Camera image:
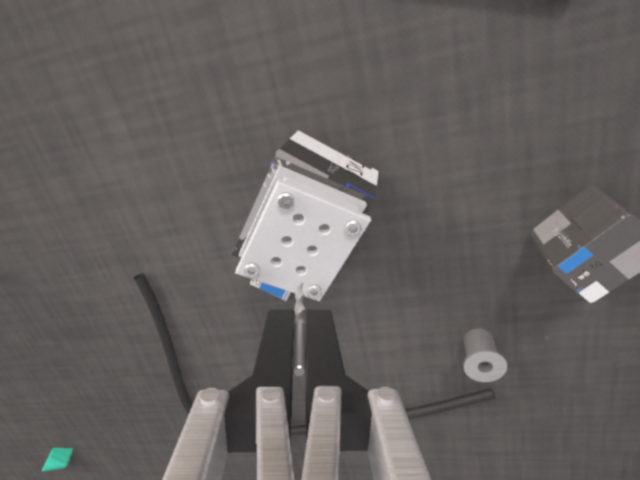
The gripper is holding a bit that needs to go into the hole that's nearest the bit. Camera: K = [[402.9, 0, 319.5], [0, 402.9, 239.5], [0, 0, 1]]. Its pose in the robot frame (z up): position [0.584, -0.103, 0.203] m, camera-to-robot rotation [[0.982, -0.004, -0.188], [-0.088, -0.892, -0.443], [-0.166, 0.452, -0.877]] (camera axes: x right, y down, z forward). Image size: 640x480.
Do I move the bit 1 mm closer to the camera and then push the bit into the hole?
No. Swing the bit's rear end 9° farther from the camera, pivoting on its leading end. Then make that move, and push it straight in.

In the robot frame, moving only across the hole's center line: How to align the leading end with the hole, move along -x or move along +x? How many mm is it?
0 mm

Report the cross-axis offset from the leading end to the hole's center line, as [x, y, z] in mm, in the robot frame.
[0.5, 1.0, 0.0]

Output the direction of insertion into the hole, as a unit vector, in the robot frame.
[-0.20, 0.12, -0.97]

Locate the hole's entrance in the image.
(300, 270)

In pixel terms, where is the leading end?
(300, 285)

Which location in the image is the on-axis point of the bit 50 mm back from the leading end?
(299, 369)

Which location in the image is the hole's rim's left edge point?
(295, 270)

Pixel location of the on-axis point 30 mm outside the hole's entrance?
(301, 320)

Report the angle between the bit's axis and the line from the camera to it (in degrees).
30°

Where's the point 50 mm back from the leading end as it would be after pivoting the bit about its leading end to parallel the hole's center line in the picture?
(301, 389)

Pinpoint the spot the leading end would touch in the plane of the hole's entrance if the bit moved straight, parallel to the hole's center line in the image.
(300, 272)
